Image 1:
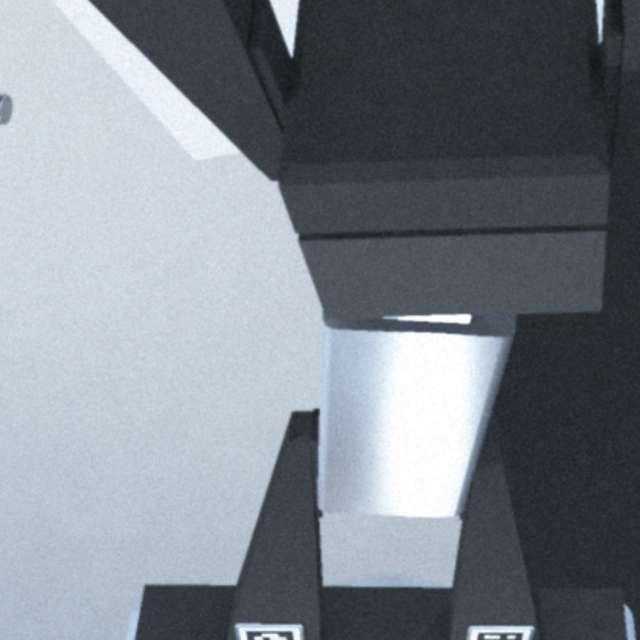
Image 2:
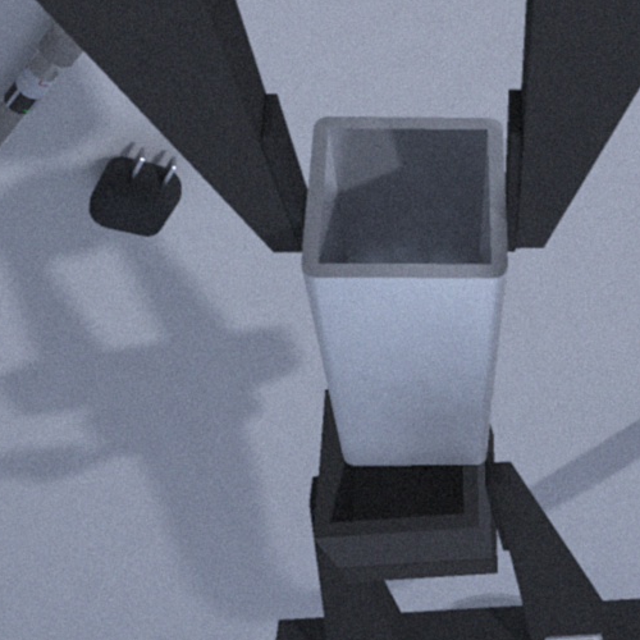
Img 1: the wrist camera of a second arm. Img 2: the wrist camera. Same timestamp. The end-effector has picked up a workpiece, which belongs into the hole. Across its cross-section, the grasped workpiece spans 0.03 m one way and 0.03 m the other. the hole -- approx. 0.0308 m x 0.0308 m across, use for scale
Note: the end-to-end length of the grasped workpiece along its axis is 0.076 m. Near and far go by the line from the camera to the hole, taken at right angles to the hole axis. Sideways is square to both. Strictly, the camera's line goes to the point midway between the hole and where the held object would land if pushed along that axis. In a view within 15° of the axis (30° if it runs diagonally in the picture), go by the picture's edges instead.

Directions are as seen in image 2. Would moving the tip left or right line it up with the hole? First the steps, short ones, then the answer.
Tip at (416, 398), hole at (397, 454)
Gap along the axis ≈ 20.3 mm
Pushed straight in, it lands at (432, 438)
Its miss has a component of 38.7 px right
Scale that way ≈ 4.32 px/mm
Offset = 38.7 / 4.32 = 9.0 mm
Answer: Left

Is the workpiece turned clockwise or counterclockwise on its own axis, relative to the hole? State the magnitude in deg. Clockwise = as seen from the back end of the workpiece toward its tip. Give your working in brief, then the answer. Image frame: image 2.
Across its tip, its midline runs from (346, 398) to (485, 398)
Matched to the hole, that would run from (346, 399) to (485, 398)
So it's rolled about 0°
Answer: 0°

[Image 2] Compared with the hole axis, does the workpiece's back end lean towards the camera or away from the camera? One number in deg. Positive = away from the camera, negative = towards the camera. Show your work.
Tip at (416, 398)
50 mm back along its center line: (410, 280)
If it were straight, that would be at (361, 270)
The difference has a component of 27.0 px towards the camera
At about 4.61 px/mm, that's 27.0 / 4.61 = 5.9 mm
Its back end leans asin(5.9 / 50) = 7° that way, so its tip points away from the camera
Answer: -7

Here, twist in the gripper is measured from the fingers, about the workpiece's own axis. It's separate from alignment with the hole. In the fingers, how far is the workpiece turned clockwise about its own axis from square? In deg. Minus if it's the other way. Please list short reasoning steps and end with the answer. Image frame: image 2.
Across its tip, its midline runs from (346, 398) to (485, 398)
Square in the fingers, that would run from (346, 399) to (485, 398)
So it's rolled about 0°
Answer: 0

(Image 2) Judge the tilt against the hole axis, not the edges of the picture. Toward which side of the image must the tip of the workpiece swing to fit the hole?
Right

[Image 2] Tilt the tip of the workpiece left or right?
Right
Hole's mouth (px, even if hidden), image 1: (464, 199)
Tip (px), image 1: (421, 251)
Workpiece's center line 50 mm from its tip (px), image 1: (401, 391)
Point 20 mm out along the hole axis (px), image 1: (472, 267)
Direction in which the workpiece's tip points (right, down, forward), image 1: [0.13, -0.59, -0.80]
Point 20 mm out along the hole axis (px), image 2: (378, 416)
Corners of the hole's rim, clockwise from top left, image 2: (337, 400), (462, 389), (463, 513), (329, 522)
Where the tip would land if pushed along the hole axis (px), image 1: (408, 181)
